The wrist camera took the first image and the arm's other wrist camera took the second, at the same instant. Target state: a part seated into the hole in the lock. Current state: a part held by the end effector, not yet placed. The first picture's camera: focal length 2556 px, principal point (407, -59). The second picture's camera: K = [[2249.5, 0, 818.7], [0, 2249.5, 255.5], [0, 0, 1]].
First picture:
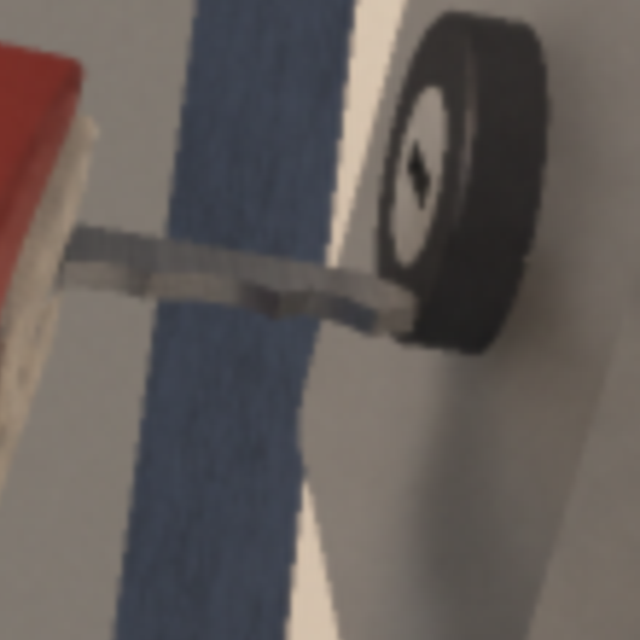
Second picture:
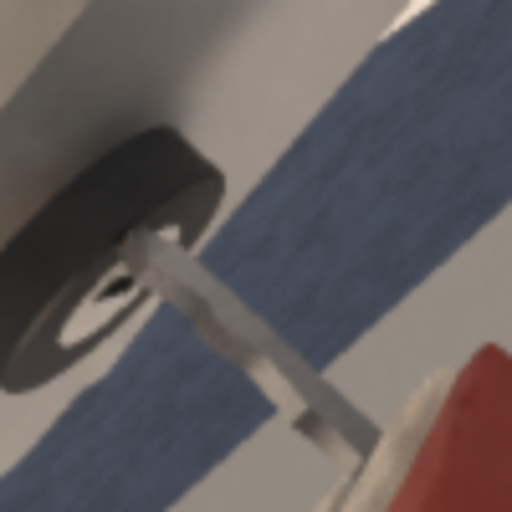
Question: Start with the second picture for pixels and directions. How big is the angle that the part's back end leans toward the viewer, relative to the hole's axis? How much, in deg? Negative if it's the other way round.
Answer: -1

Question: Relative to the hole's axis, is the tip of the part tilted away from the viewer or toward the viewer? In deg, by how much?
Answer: 1° toward

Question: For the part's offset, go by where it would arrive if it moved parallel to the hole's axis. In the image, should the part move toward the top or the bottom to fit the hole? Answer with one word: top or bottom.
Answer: bottom

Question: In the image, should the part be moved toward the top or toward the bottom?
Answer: Bottom

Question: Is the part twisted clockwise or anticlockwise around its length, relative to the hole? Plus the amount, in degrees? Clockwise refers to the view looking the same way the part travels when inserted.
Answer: 3° anticlockwise

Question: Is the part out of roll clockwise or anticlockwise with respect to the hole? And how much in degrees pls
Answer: 3° anticlockwise

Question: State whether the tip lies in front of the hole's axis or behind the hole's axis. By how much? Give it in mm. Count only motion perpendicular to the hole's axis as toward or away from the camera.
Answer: 9.9 mm in front

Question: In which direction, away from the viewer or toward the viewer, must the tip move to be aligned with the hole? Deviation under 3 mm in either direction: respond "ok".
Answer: Away
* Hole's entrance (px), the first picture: (419, 174)
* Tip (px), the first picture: (412, 312)
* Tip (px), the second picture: (129, 238)
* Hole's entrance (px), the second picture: (119, 285)
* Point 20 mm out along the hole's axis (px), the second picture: (311, 460)
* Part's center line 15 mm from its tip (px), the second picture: (280, 377)
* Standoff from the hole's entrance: 0.2 mm
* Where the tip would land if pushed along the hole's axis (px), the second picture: (127, 236)
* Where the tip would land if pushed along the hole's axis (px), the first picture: (414, 313)
